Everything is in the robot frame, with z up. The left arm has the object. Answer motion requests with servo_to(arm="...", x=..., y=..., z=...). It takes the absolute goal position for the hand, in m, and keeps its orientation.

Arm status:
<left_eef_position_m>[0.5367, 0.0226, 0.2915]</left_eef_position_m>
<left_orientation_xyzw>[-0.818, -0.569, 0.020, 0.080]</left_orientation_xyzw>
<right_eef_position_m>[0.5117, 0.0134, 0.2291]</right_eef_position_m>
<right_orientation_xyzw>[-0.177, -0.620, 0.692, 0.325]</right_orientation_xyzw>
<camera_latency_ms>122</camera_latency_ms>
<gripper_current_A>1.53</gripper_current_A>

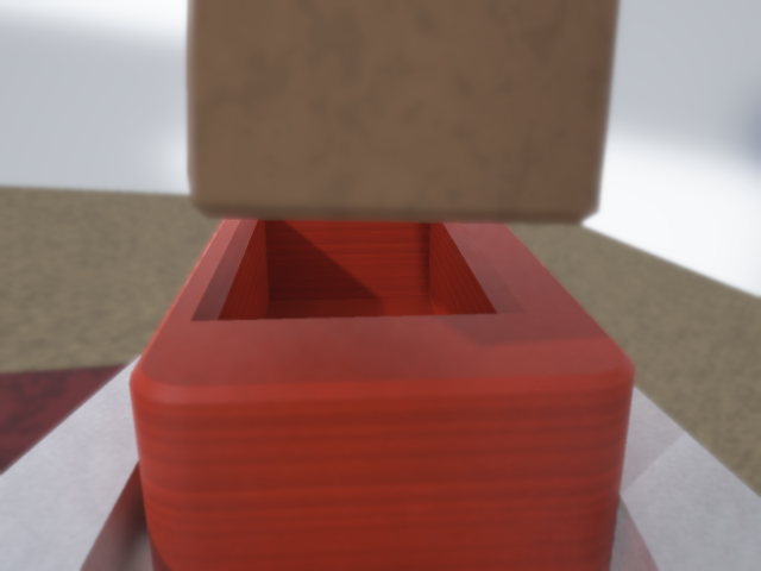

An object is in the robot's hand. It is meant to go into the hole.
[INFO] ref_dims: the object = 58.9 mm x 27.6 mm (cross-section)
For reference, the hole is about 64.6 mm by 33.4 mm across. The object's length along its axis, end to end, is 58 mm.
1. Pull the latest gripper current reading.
1.53 A
